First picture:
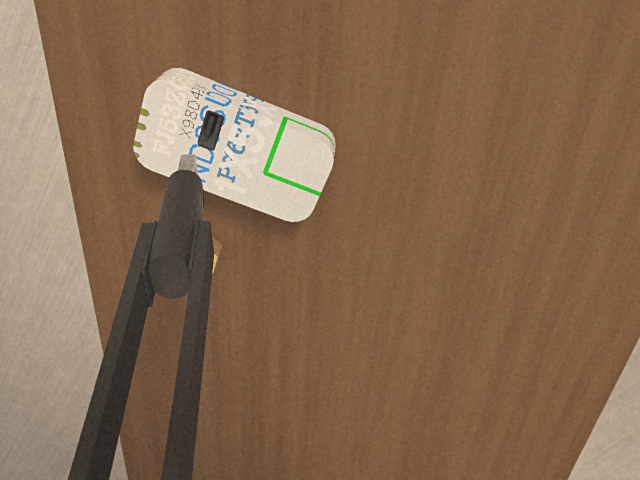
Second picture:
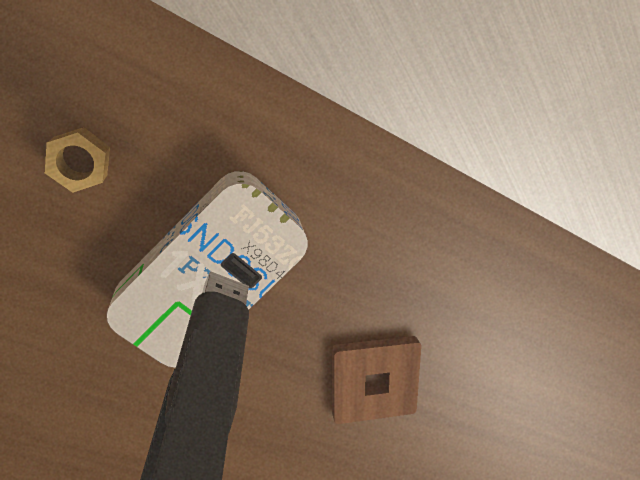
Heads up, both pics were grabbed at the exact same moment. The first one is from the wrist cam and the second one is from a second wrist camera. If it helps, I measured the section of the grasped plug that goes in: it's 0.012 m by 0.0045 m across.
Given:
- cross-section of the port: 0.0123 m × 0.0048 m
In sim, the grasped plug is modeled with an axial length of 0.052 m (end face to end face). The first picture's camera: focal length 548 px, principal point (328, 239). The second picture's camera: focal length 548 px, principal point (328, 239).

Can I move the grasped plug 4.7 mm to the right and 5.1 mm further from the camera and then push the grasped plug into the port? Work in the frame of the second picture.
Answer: No. Tilt the grasped plug's tail end 8 degrees to the right and 7 degrees nearer to the camera, pivoting on its tip. Turn it 20 degrees clockwise, as seen from its tail end. Then make that move, and guide it straight in.
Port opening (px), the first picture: (210, 130)
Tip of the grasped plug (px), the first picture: (190, 171)
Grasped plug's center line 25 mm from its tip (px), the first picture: (182, 215)
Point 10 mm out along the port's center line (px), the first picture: (203, 142)
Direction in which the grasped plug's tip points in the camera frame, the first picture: [-0.11, -0.60, 0.80]
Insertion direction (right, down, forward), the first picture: [0.06, -0.53, 0.85]
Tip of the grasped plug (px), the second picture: (227, 284)
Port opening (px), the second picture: (241, 271)
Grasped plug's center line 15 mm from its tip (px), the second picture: (220, 315)
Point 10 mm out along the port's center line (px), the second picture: (243, 284)
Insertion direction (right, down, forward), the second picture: [-0.19, -0.38, 0.91]
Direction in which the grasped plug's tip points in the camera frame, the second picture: [-0.05, -0.49, 0.87]
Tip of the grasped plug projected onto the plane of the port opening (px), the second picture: (225, 258)
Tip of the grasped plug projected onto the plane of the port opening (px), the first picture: (205, 148)
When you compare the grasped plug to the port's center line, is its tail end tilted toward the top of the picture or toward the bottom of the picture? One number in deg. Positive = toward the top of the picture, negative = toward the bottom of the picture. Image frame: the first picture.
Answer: -5
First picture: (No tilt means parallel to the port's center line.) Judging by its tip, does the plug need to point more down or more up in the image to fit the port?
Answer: down
